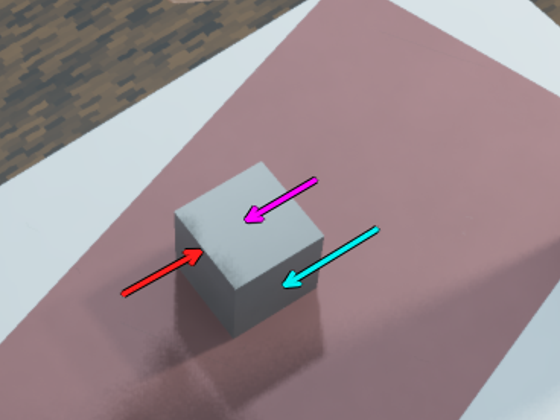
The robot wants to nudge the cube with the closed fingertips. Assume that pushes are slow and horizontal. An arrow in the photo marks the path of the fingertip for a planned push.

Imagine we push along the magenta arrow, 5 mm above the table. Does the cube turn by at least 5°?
Yes.
